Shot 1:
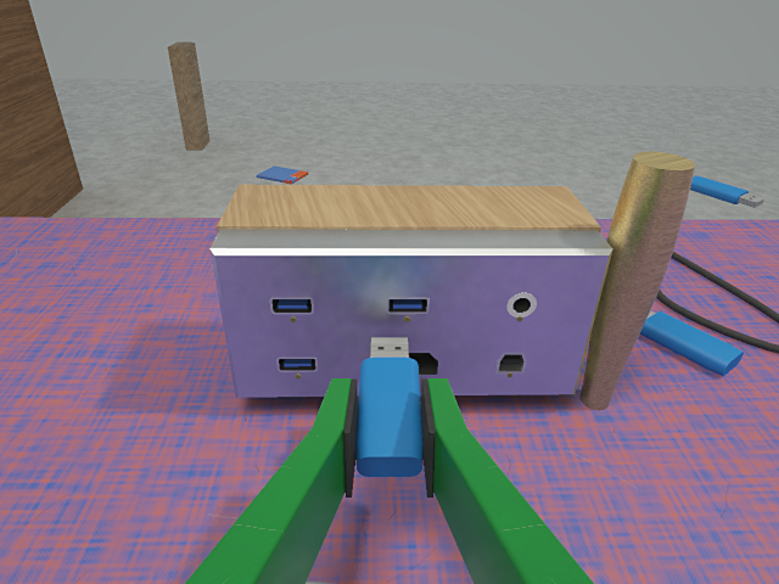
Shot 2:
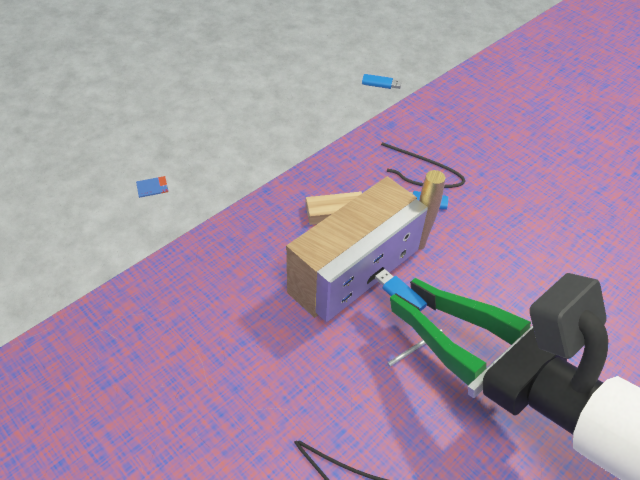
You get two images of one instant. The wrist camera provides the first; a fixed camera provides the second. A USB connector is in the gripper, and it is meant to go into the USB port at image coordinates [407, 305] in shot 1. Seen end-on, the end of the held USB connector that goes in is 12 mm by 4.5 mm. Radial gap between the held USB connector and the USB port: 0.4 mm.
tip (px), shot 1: (389, 342)
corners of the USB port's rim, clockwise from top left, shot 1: (388, 299), (427, 298), (426, 312), (388, 312)
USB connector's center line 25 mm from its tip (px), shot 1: (389, 396)
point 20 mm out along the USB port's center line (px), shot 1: (411, 341)
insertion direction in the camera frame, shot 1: [-0.03, -0.53, 0.85]
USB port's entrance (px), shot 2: (378, 258)
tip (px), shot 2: (379, 273)
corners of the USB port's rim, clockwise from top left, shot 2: (373, 260), (383, 252), (383, 256), (373, 264)
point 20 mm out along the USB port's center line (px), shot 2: (394, 271)
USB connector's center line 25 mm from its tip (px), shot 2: (399, 291)
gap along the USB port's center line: 8.6 mm
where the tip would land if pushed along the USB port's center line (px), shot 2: (372, 268)
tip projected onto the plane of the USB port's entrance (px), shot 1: (388, 327)
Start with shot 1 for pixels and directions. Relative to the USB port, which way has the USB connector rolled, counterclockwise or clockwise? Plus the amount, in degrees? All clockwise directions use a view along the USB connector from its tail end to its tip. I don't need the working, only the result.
1.1° counterclockwise
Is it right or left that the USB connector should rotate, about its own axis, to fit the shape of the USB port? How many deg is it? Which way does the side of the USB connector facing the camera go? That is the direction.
1.1° right
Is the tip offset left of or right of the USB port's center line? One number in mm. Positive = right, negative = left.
-7.0
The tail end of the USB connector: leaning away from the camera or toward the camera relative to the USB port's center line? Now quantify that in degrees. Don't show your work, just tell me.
1.1° away
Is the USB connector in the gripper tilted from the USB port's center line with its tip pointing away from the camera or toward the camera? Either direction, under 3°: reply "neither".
neither
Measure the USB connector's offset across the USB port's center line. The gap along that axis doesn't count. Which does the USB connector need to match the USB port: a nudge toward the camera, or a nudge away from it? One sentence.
It needs a nudge toward the camera.
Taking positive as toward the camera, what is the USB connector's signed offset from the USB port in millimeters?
-8.2 mm
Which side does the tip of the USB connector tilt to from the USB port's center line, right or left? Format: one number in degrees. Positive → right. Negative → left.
+2.0
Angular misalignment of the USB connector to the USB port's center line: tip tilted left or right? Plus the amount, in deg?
2.0° right
